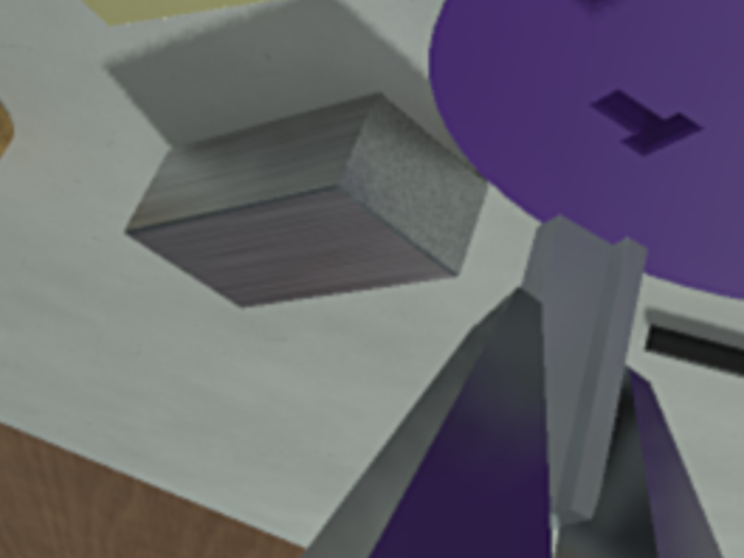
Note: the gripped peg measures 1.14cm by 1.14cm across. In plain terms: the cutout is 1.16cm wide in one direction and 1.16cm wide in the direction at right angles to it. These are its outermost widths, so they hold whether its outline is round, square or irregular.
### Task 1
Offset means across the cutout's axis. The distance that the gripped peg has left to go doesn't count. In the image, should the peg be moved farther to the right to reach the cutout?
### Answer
Yes
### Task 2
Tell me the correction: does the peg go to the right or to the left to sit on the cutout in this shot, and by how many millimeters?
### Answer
To the right, 3.0 millimeters
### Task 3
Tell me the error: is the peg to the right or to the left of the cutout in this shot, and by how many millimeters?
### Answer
To the left, 3.0 millimeters
